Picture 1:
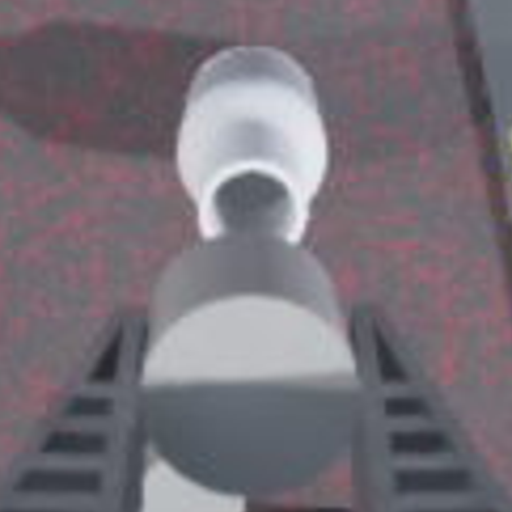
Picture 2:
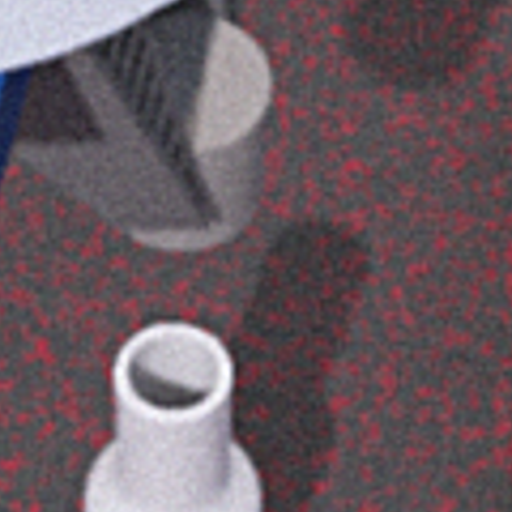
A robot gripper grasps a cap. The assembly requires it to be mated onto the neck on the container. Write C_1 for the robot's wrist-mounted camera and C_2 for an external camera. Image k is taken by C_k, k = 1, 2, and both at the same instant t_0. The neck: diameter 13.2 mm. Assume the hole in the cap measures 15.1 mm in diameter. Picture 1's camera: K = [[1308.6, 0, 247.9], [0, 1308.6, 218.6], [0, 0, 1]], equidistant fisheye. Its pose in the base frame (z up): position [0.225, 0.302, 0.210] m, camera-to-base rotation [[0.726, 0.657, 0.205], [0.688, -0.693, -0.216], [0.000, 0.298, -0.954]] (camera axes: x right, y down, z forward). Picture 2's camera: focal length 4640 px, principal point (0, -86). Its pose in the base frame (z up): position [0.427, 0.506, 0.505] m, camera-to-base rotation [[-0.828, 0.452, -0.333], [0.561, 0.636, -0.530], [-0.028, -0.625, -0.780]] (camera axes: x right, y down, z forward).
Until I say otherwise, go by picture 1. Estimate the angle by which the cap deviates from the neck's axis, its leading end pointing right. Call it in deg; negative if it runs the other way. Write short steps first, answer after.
Leading end at (245, 320)
10 mm back along its center line: (247, 359)
If it were straight, that would be at (244, 362)
The difference has a component of 2.8 px right
At about 11.45 px/mm, that's 2.8 / 11.45 = 0.2 mm
Its tail end leans asin(0.2 / 10) = 1° that way, so its leading end points left
Answer: -1
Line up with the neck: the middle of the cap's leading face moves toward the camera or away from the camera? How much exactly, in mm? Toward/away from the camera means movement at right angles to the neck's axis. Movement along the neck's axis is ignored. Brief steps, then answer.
Picture 1: leading end at (245, 320), neck at (252, 212)
Picture 2: leading end at (180, 182), neck at (173, 372)
Let g be the gap along the axis, d the offset away from picture 1's camera, and s the offset to the right in picture 1
s ≈ -0.8 mm
In picture 1 it looks 10.1 mm out along the axis: 0.29 g + 0.96 d + 0.01 s = 10.1
In picture 2 it looks 20.5 mm out along the axis: 0.55 g + 0.16 d - 0.82 s = 20.5
Solving: g = 36.2 mm, d = -0.4 mm
Answer: Away, 0.4 mm
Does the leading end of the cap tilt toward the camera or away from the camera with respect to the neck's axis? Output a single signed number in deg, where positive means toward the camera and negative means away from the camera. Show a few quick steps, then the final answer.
Leading end at (245, 320)
10 mm back along its center line: (247, 359)
If it were straight, that would be at (244, 362)
The difference has a component of 3.0 px toward the camera
At about 10.48 px/mm, that's 3.0 / 10.48 = 0.3 mm
Its tail end leans asin(0.3 / 10) = 2° that way, so its leading end points away from the camera
Answer: -2
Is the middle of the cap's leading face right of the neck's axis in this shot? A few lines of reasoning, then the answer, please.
Leading end at (245, 320), neck at (252, 212)
Gap along the axis ≈ 36.5 mm
Pushed straight on, it lands at (245, 208)
Its miss has a component of 6.6 px left
Scale that way ≈ 8.26 px/mm
Offset = 6.6 / 8.26 = 0.8 mm
Answer: No
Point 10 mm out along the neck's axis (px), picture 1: (252, 238)
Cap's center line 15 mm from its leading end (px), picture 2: (184, 103)
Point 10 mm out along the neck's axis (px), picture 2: (173, 323)
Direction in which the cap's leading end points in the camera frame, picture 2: [0.00, 0.60, 0.80]
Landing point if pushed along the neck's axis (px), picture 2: (179, 367)
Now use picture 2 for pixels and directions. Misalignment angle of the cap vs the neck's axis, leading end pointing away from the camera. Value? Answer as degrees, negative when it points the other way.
2
